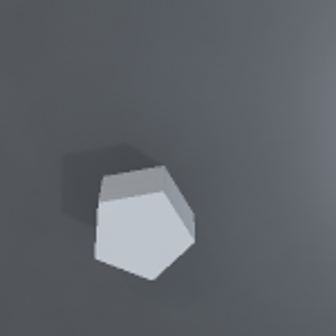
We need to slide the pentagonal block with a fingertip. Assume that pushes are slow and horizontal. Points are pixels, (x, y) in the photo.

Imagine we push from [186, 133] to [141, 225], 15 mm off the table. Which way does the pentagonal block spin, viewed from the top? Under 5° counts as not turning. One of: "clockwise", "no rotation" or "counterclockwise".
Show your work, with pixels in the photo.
In the photo, it goes mostly down.
The center of mass is at [141, 222].
The push's line passes through the center of mass.
Pushing down, through the center of mass, slides it with almost no turn.
Answer: no rotation
